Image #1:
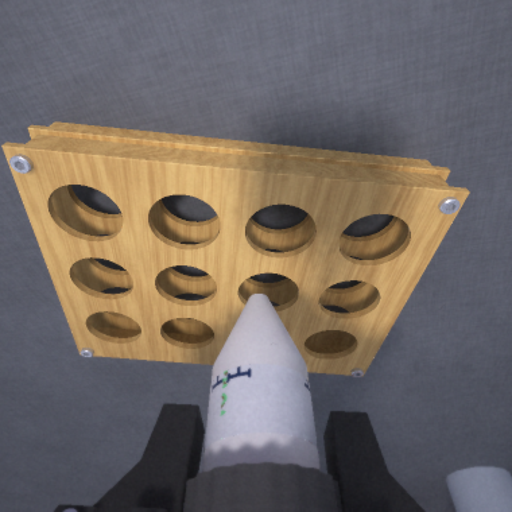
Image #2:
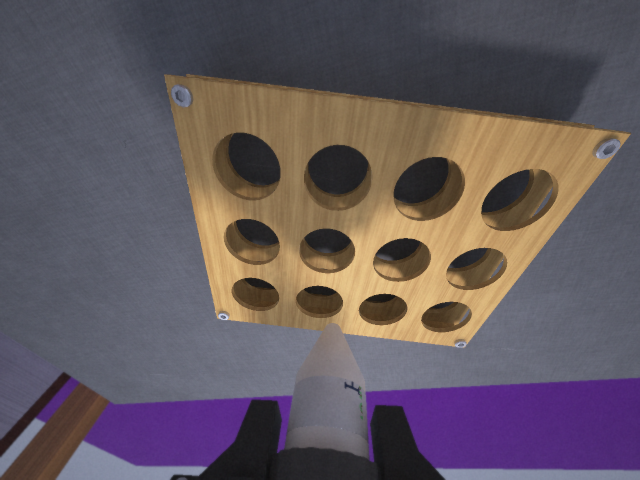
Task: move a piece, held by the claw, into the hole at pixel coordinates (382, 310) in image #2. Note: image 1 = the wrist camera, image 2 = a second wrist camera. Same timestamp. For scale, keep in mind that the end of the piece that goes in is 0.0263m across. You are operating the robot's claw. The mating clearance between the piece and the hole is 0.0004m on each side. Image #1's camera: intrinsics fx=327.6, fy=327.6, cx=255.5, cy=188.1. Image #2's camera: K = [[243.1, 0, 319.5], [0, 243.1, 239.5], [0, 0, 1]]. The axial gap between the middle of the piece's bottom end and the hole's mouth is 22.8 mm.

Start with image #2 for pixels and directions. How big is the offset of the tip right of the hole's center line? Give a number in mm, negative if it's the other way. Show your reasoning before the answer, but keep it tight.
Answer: Tip at (333, 327), hole at (382, 310)
Gap along the axis ≈ 22.8 mm
Pushed straight in, it lands at (333, 291)
Its miss has a component of 47.1 px left
Scale that way ≈ 1.82 px/mm
Offset = 47.1 / 1.82 = 25.9 mm
=> -25.9
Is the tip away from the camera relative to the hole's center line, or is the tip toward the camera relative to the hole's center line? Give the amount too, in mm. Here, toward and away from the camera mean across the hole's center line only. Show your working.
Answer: Image #2: tip at (333, 327), hole at (382, 310)
Image #1: tip at (258, 299), hole at (184, 223)
Let g be the gap along the axis, d the offset away from image #2's camera, and s the offset to the right in image #2
s ≈ -25.8 mm
In image #2 it looks 4.9 mm out along the axis: 0.78 g + 0.63 d + 0.07 s = 4.9
In image #1 it looks 17.8 mm out along the axis: 0.68 g - 0.65 d + 0.35 s = 17.8
Solving: g = 22.7 mm, d = -17.5 mm
=> Toward, 17.5 mm
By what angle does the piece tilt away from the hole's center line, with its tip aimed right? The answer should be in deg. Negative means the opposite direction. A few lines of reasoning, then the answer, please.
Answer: Tip at (333, 327)
50 mm back along its center line: (325, 473)
If it were straight, that would be at (330, 473)
The difference has a component of 4.7 px left
At about 3.36 px/mm, that's 4.7 / 3.36 = 1.4 mm
Its tail end leans asin(1.4 / 50) = 2° that way, so its tip points right
=> 2
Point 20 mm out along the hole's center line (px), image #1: (171, 264)
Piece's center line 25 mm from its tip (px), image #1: (259, 376)
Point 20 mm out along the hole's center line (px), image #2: (388, 342)
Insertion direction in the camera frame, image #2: [0.06, -0.57, 0.82]
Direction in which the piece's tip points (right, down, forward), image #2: [0.09, -0.56, 0.82]
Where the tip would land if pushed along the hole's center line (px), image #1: (259, 251)
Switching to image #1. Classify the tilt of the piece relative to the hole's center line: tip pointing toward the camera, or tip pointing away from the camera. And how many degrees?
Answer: 0 degrees
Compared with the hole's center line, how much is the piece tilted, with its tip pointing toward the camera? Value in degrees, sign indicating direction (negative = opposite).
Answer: 0
